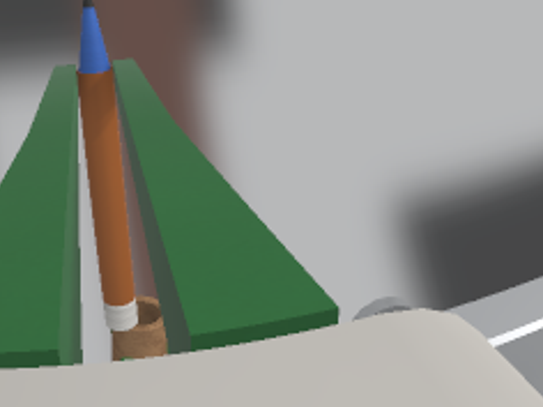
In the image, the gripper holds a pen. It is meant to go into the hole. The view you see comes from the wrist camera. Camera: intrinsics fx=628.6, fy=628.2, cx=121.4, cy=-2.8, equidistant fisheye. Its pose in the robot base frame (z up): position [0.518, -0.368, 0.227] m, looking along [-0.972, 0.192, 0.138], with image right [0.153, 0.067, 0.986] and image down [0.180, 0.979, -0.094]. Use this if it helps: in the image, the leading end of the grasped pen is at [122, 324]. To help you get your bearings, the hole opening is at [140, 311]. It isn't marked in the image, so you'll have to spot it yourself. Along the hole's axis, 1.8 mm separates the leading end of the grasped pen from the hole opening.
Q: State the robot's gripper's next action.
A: Swing the pen's tail end 5 deg to the right and 4 deg toward the viewer, pivoting on its leading end. Shift the pen 5.4 mm to the right and 8.4 mm away from the viewer. Then push it straight in.
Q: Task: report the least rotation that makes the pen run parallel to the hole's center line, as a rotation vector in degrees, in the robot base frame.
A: [-5, 0, 5]
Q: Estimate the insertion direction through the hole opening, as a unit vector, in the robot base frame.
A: [0.00, 1.00, -0.07]
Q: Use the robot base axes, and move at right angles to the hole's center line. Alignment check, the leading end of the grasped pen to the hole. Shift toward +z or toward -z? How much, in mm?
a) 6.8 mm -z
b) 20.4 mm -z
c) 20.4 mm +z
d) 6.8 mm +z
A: d
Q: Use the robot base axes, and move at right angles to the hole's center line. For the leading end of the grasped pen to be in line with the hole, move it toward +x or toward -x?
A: -x
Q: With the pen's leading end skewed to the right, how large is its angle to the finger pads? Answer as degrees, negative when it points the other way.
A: 0
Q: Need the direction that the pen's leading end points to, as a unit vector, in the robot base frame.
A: [0.08, 1.00, 0.01]
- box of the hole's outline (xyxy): [120, 300, 160, 324]
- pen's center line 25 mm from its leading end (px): [114, 254]
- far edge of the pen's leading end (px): [122, 317]
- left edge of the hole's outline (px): [120, 311]
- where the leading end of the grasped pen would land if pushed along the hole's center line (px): [122, 328]
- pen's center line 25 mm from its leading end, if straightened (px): [122, 257]
